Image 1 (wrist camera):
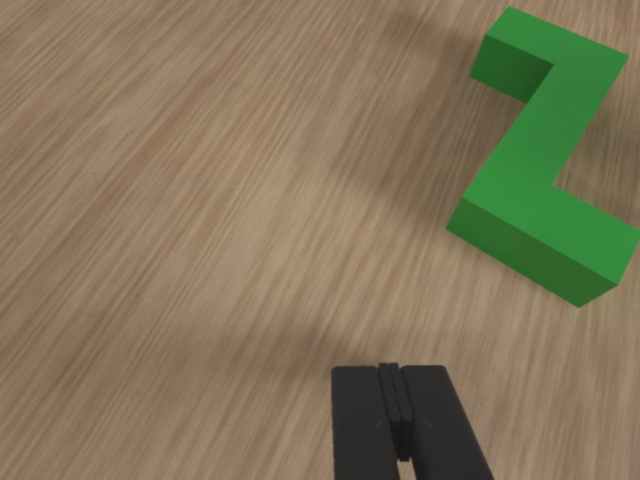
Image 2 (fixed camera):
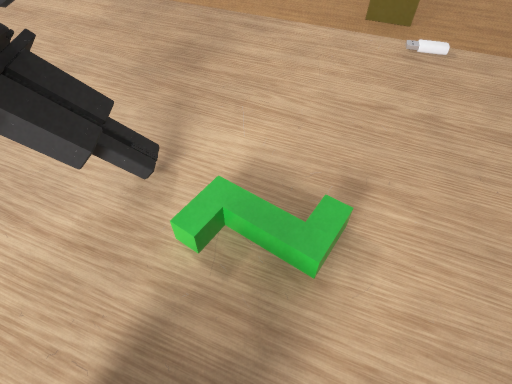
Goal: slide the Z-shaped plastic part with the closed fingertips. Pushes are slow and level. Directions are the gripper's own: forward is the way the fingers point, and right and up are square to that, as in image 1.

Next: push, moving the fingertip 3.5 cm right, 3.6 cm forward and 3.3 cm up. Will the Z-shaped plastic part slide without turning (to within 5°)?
Yes.
